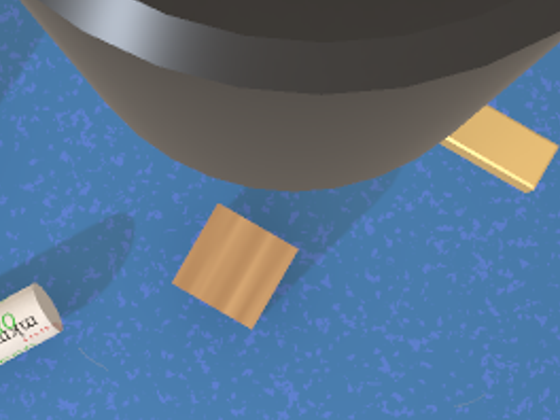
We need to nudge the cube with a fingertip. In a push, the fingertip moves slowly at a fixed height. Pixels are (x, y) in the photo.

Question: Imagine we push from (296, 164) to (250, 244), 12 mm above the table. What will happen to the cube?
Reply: It slides along with almost no turn.
